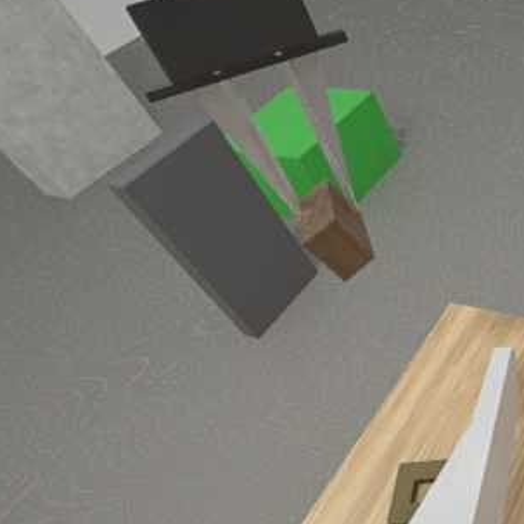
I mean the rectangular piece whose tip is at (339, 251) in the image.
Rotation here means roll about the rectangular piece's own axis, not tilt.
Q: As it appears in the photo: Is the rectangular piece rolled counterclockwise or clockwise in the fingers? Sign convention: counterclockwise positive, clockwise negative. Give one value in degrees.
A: 18
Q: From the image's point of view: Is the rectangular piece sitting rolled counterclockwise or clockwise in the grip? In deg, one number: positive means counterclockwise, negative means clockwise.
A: 18
